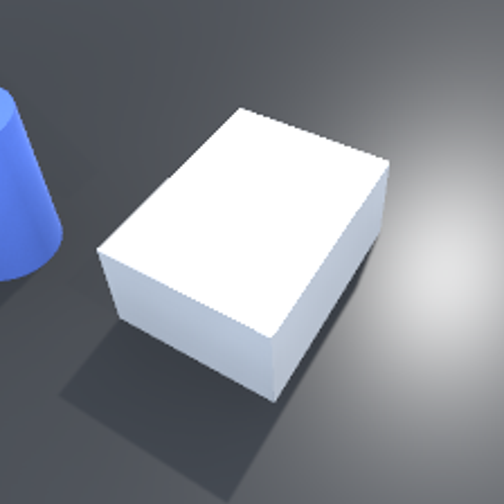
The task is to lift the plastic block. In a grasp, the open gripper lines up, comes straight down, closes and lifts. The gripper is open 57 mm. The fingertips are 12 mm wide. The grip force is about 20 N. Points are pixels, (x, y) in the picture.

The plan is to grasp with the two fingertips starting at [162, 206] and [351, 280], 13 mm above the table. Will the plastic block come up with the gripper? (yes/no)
yes
